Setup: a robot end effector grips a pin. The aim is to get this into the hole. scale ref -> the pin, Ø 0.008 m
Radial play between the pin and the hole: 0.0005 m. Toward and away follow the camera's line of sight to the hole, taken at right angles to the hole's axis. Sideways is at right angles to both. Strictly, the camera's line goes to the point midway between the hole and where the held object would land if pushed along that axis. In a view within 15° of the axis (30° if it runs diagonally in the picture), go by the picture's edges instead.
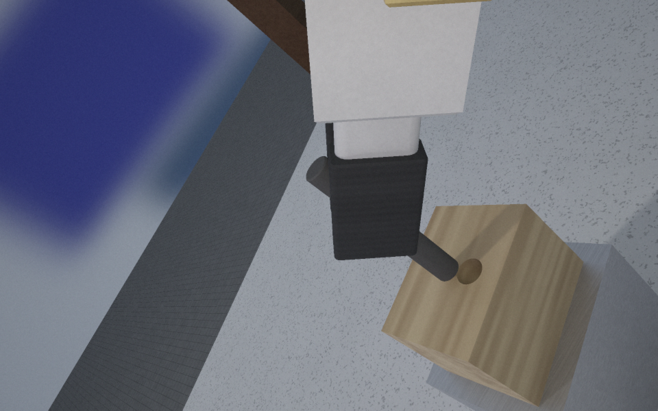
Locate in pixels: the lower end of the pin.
(448, 270)
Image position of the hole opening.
(469, 271)
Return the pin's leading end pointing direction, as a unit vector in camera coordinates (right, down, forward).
[0.72, 0.53, 0.44]
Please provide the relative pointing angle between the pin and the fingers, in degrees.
43.8°
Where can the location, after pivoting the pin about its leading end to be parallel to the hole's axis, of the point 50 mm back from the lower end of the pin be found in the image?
(334, 182)
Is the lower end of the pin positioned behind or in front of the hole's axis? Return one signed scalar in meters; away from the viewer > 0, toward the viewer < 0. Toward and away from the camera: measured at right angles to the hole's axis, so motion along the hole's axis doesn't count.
0.0048
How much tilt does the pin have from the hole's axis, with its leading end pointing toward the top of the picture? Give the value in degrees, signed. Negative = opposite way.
0.0
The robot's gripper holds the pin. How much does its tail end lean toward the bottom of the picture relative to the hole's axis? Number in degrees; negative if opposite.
0.0
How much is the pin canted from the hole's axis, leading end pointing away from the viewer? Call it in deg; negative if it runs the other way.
0.0
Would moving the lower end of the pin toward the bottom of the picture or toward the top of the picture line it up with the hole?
up
